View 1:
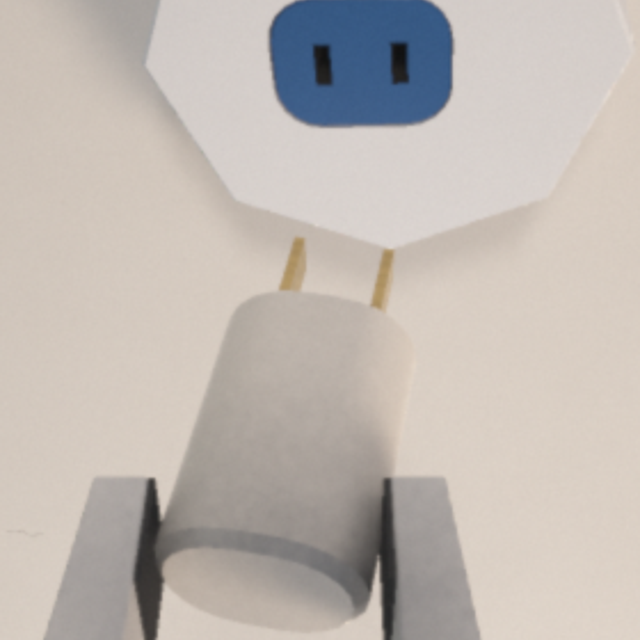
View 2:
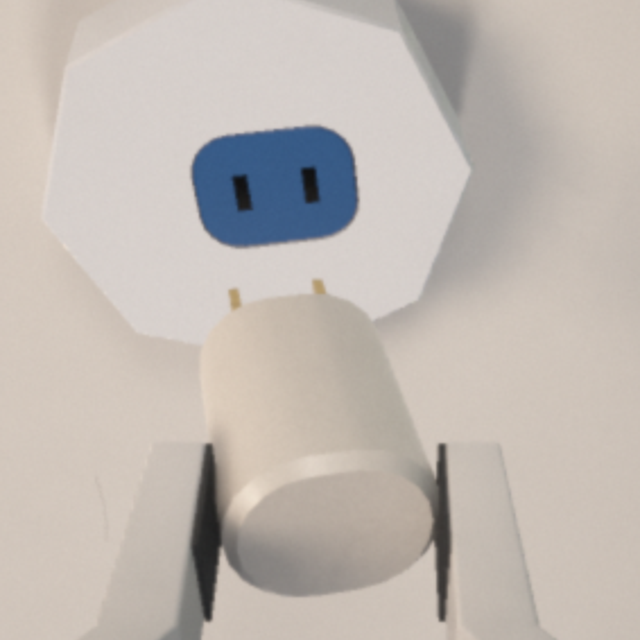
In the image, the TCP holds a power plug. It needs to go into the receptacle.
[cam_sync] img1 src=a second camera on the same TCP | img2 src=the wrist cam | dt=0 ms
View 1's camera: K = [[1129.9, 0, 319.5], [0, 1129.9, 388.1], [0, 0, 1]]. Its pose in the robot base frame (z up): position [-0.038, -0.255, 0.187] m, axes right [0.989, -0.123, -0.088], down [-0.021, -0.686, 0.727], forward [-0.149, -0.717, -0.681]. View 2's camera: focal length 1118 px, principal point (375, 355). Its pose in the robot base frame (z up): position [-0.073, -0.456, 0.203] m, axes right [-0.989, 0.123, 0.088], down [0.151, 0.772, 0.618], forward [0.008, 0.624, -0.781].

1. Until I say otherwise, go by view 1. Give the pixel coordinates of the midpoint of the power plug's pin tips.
(344, 257)
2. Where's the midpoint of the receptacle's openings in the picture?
(361, 64)
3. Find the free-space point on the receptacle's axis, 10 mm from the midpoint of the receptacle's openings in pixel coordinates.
(357, 97)
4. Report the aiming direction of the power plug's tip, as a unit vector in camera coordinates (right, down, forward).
[0.20, -0.78, 0.60]
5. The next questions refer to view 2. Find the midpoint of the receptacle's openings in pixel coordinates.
(276, 189)
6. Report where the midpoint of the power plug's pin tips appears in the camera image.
(276, 300)
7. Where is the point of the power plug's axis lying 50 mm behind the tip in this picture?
(330, 512)
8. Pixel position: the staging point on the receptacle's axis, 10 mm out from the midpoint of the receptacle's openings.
(277, 217)
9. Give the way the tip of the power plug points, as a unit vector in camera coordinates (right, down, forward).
[-0.20, -0.53, 0.82]
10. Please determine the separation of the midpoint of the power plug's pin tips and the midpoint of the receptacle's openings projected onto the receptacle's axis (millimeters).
43 mm
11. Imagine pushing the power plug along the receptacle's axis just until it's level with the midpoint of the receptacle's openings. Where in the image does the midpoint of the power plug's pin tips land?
(272, 164)
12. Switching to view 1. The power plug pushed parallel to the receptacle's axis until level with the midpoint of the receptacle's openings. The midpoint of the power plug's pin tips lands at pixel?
(363, 92)
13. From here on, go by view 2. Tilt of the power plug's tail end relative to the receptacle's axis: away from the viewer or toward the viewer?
Toward
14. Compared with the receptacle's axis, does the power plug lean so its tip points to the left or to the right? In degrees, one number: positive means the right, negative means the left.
-6
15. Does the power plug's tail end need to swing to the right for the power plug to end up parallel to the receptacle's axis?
No
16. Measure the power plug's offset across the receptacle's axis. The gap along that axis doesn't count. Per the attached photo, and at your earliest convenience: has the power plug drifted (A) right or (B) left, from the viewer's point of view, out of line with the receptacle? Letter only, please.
B
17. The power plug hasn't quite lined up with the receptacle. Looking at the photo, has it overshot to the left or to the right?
It has overshot to the left.
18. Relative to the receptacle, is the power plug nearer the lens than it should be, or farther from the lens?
Nearer
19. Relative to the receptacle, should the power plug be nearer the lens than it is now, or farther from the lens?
Farther
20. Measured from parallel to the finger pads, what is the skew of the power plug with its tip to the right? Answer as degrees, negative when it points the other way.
-11
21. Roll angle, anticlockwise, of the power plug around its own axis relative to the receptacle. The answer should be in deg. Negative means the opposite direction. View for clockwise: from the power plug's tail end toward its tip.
-4
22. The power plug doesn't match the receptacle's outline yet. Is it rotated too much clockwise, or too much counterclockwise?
It's rotated too much clockwise.
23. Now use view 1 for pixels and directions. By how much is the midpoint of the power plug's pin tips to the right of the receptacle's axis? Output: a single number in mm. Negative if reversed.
1
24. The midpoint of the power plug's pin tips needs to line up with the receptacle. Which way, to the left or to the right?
Left
